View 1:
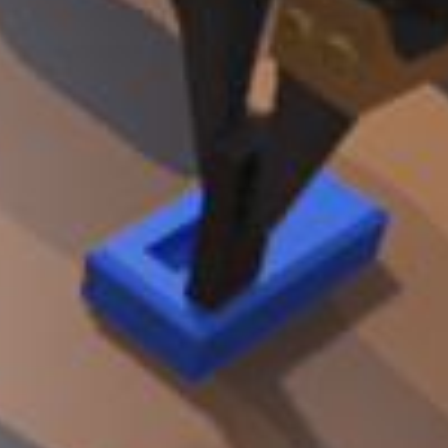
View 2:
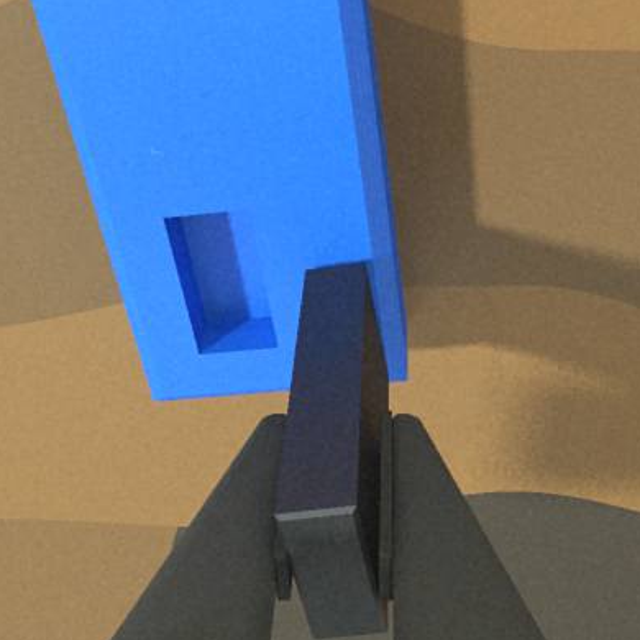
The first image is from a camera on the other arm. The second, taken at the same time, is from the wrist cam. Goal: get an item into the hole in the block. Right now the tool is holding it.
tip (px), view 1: [221, 288]
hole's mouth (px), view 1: [190, 242]
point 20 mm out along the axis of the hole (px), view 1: [206, 157]
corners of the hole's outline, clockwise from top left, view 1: [141, 249], [203, 211], [238, 235], [176, 274]
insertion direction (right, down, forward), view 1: [-0.04, 0.73, 0.69]
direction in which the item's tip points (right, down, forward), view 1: [-0.04, 0.73, 0.69]
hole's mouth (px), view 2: [223, 285]
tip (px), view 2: [348, 321]
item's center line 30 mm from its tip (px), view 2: [335, 535]
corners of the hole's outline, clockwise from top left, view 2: [162, 217], [249, 209], [278, 347], [198, 354]
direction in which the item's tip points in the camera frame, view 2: [0.02, -0.58, 0.82]
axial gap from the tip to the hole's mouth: 0.7 mm
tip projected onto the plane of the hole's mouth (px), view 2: [348, 317]
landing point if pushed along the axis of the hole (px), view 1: [221, 291]

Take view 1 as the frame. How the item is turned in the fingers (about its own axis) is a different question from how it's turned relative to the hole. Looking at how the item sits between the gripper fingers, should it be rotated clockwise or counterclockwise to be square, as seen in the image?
Clockwise

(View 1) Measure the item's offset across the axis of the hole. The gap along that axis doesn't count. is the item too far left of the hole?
no

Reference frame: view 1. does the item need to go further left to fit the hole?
yes

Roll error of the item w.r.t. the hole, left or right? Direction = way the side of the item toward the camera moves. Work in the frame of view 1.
right

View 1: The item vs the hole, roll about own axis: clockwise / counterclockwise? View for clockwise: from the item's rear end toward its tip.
counterclockwise

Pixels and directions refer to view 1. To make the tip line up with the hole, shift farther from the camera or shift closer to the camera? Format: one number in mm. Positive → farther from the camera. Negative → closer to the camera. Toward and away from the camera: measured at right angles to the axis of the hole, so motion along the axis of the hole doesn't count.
11.3

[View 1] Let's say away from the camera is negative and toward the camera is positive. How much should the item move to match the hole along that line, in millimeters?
-11.3 mm

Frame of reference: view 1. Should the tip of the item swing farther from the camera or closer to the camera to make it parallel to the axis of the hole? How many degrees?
0°

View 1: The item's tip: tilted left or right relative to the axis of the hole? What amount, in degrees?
0°
